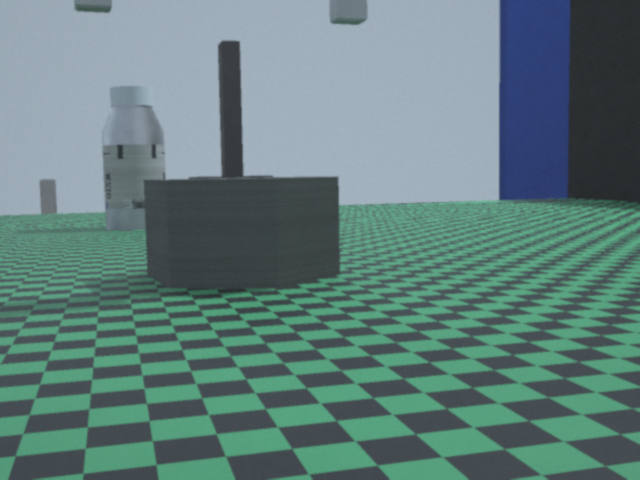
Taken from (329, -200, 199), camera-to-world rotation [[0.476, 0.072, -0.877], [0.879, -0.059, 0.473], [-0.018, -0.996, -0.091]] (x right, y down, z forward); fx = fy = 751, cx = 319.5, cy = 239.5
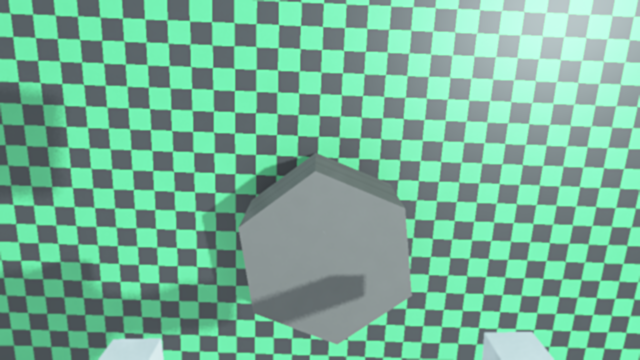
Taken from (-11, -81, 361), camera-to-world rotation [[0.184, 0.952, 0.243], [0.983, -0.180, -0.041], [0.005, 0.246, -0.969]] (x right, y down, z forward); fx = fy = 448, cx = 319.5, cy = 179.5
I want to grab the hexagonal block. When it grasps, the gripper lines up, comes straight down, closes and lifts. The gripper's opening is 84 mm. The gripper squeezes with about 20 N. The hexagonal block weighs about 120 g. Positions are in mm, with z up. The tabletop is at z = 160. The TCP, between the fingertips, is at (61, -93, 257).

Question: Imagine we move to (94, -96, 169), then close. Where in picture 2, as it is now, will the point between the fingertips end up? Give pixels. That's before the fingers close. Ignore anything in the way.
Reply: (327, 296)

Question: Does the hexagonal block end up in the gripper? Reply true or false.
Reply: false

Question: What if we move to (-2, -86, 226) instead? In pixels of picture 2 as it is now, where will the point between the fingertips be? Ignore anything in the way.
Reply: (308, 100)

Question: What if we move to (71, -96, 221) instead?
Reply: (320, 312)
